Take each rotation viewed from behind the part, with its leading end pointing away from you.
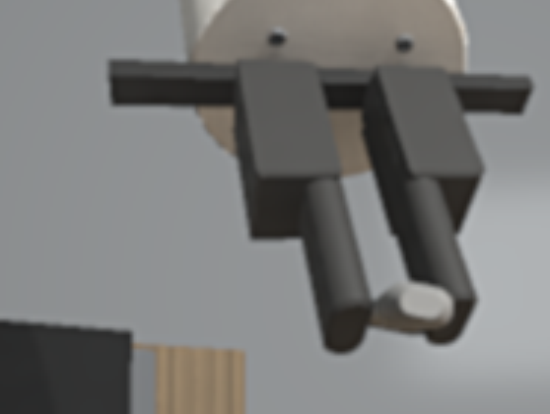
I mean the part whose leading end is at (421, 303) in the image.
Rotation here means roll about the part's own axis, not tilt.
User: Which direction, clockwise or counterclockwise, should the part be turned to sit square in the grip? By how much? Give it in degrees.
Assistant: 16 deg clockwise
